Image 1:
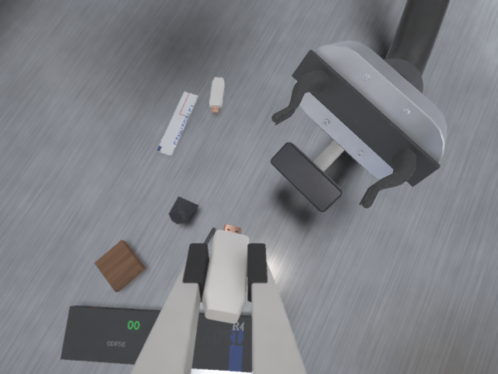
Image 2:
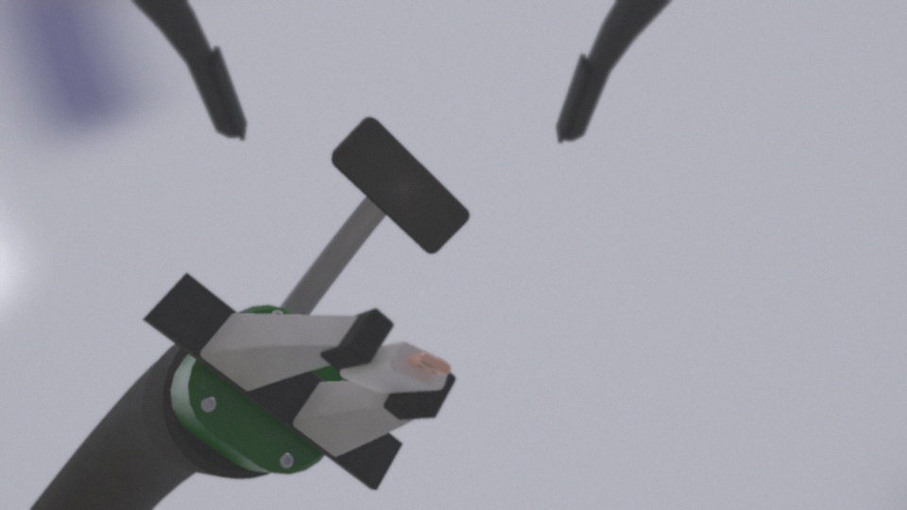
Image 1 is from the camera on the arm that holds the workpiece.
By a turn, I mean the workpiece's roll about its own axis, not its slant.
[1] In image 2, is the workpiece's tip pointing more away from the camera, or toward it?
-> Toward
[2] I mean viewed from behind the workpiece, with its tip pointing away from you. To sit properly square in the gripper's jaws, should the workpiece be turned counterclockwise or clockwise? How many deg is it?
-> Counterclockwise, 15°
